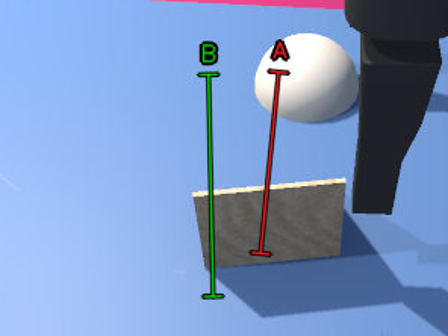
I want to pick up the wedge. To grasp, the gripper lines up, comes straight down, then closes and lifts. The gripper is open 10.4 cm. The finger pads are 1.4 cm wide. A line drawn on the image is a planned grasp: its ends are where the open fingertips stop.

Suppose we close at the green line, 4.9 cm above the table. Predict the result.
The fingers miss it, and close on air.
